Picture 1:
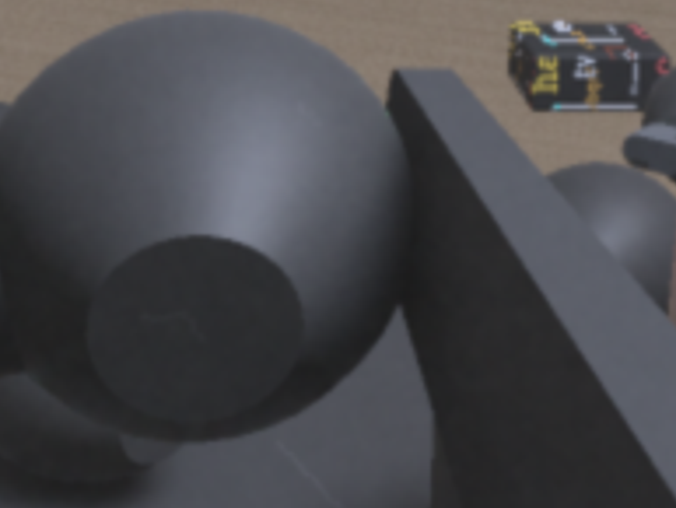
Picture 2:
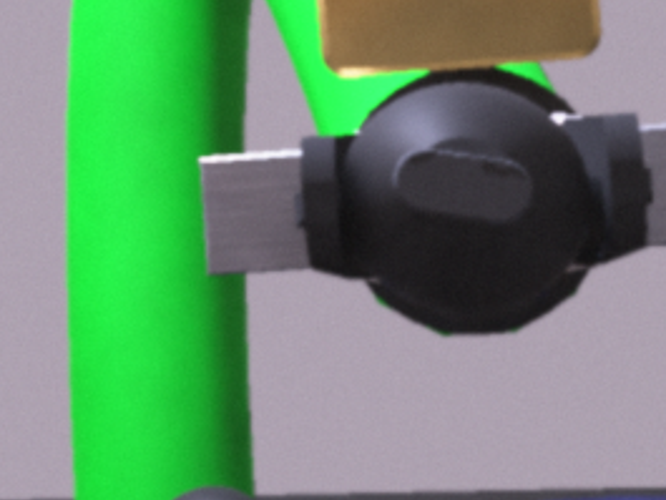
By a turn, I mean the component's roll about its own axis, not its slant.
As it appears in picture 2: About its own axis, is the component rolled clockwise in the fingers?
Yes
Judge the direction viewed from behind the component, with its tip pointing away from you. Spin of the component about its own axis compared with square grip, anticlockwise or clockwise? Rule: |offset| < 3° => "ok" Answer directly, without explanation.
Anticlockwise
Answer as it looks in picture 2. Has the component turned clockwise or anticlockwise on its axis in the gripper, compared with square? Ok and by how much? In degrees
Clockwise, 13°
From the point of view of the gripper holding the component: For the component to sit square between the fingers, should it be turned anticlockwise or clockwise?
Clockwise
